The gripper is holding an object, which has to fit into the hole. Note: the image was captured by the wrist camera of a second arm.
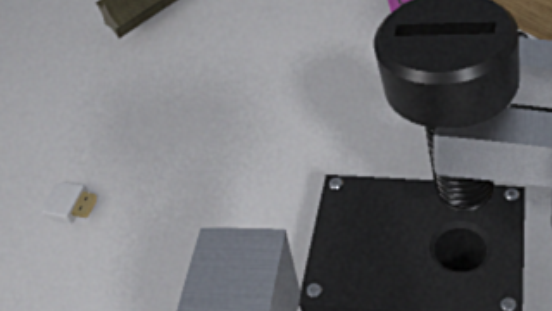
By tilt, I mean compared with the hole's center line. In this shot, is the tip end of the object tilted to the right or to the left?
It's tilted to the right.

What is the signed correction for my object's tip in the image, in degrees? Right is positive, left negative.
-6°

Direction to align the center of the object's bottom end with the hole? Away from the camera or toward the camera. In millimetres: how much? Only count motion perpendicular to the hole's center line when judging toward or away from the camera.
away, 1.0 mm

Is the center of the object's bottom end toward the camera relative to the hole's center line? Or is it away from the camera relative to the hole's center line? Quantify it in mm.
toward, 1.0 mm

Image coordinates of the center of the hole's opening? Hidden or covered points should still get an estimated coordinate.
(460, 246)

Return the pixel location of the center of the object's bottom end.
(465, 189)

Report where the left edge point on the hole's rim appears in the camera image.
(434, 245)

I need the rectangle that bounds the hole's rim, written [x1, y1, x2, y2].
[434, 225, 487, 269]

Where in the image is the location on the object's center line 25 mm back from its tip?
(459, 141)

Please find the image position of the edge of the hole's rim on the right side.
(487, 248)

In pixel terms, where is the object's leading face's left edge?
(438, 190)

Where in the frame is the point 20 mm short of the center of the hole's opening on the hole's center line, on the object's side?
(462, 216)

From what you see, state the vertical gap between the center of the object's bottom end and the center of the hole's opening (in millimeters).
37.2 mm

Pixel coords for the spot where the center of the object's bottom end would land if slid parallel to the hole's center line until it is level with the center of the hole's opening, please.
(461, 249)

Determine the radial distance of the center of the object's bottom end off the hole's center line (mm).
1.1 mm
